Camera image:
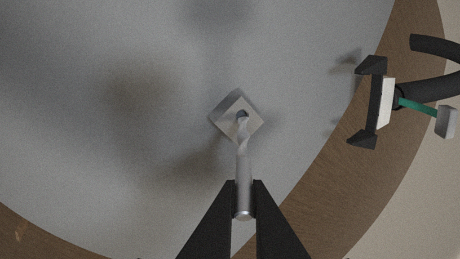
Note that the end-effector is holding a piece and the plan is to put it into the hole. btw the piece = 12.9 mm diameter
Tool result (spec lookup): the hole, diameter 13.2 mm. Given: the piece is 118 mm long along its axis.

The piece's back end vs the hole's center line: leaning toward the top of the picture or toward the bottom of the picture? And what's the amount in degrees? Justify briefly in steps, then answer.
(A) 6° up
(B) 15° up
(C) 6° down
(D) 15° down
Leading end at (243, 118)
50 mm back along its center line: (243, 149)
If it were straight, that would be at (265, 135)
The difference has a component of 13.2 px toward the bottom of the picture
At about 1.03 px/mm, that's 13.2 / 1.03 = 12.8 mm
Its back end leans asin(12.8 / 50) = 15° that way, so its leading end points toward the top of the picture
Answer: D

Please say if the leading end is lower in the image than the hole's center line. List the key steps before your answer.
Leading end at (243, 118), hole at (242, 116)
Gap along the axis ≈ 2.8 mm
Pushed straight in, it lands at (242, 118)
Its miss has a component of 2.0 px toward the bottom of the picture
Scale that way ≈ 0.86 px/mm
Offset = 2.0 / 0.86 = 2.3 mm
Answer: Yes

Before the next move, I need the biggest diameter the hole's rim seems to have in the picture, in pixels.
12 px

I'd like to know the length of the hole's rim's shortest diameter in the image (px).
10 px

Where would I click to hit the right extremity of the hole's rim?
(247, 115)

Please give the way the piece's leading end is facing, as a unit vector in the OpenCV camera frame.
[0.05, -0.58, 0.81]

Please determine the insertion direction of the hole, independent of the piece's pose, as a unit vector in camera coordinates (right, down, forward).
[-0.32, -0.34, 0.88]

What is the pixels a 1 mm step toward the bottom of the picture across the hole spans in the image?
0.9

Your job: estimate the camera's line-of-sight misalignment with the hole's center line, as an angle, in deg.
28°

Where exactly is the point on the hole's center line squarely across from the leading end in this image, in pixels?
(243, 116)
